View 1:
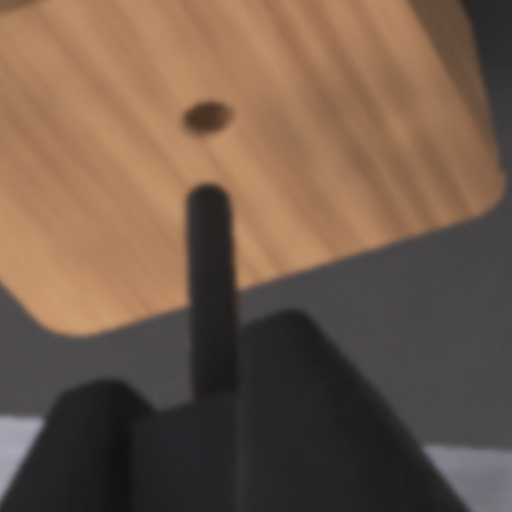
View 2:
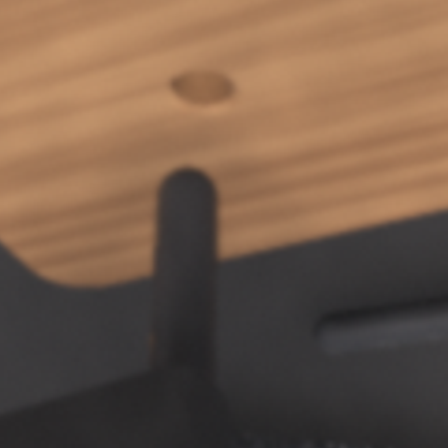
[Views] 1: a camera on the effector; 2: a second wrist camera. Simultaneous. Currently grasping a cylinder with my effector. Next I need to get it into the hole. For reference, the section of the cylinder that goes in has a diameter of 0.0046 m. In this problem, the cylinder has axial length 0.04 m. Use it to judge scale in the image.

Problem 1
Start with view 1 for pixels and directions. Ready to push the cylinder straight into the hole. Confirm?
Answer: No. Shift the cylinder 0.5 mm to the right and 0.8 mm toward the viewer. Then guide it straight in.

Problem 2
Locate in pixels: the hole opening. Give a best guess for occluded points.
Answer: x=209, y=121

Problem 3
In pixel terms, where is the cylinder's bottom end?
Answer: x=207, y=188

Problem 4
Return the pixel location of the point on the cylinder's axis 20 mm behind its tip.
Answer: x=216, y=372

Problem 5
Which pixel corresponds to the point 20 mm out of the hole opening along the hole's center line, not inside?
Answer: x=218, y=292

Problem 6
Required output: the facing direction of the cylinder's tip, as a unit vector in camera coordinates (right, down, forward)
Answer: [-0.04, -0.65, 0.76]

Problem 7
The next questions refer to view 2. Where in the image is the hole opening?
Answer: x=202, y=93

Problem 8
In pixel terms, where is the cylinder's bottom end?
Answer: x=188, y=171

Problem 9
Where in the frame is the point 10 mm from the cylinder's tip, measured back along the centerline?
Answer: x=184, y=292

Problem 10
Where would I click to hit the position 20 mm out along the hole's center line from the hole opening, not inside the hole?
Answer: x=194, y=326

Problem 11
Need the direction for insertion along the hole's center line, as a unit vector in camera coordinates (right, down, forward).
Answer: [0.04, -0.78, 0.62]

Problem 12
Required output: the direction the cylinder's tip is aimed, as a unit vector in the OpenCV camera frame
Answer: [0.03, -0.78, 0.62]

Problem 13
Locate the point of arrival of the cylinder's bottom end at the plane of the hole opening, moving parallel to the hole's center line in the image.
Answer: x=191, y=89

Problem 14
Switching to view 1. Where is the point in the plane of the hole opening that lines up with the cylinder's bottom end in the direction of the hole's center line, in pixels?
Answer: x=204, y=127

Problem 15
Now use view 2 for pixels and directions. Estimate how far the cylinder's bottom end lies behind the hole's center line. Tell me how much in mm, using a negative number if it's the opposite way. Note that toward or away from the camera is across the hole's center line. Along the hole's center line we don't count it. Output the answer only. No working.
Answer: -0.5

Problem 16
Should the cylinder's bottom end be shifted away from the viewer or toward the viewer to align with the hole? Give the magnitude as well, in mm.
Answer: 0.5 mm away
